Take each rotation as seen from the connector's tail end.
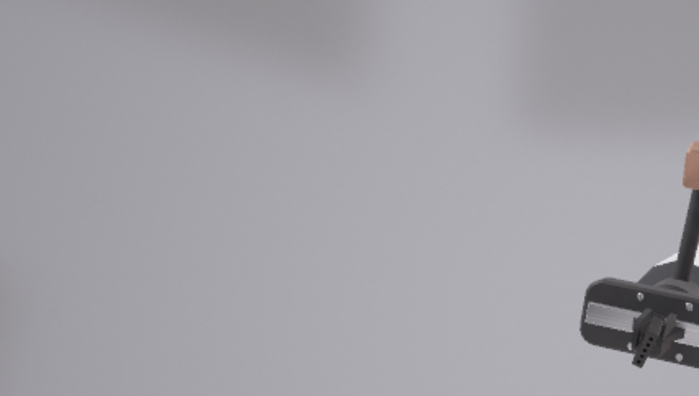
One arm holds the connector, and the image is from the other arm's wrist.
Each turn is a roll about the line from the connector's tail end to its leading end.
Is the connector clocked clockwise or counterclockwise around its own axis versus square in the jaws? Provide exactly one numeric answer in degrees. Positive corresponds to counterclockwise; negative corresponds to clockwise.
18
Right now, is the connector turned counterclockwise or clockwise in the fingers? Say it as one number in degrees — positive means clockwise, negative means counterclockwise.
-18
